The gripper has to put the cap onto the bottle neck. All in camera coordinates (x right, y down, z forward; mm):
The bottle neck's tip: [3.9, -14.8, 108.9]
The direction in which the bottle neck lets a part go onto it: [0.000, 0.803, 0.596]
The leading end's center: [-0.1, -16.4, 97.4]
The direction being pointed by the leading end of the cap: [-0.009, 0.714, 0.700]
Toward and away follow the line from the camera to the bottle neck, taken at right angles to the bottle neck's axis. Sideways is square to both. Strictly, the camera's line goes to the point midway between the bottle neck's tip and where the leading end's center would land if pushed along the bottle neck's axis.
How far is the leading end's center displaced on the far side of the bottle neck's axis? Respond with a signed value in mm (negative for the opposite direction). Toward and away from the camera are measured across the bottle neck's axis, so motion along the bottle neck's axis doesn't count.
-8
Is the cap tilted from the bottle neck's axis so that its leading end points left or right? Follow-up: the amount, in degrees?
1 degree left
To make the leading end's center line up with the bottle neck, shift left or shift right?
right
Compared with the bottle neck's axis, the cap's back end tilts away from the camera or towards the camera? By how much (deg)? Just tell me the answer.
8 degrees towards
